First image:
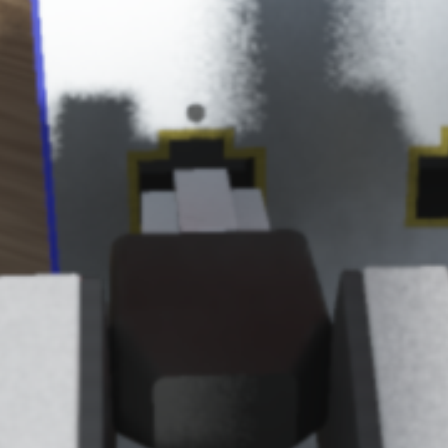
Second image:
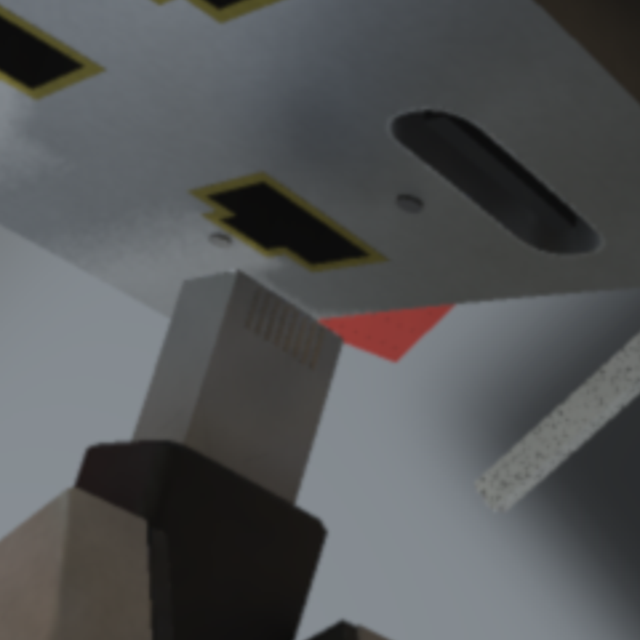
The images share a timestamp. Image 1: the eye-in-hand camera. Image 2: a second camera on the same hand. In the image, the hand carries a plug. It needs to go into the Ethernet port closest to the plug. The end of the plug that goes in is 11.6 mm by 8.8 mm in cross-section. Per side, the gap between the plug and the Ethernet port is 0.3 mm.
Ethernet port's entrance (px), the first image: [197, 190]
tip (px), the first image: [201, 220]
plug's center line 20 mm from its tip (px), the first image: [213, 313]
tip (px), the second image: [265, 307]
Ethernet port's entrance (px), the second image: [289, 224]
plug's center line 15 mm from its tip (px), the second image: [210, 483]
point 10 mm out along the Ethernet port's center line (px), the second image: [255, 335]
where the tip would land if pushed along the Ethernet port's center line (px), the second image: [290, 224]
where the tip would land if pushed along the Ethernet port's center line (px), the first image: [197, 192]
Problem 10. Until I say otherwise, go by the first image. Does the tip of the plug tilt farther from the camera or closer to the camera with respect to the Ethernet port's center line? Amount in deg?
0°
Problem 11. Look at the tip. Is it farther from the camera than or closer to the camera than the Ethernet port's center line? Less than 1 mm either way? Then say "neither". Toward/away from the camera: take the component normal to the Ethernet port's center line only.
neither
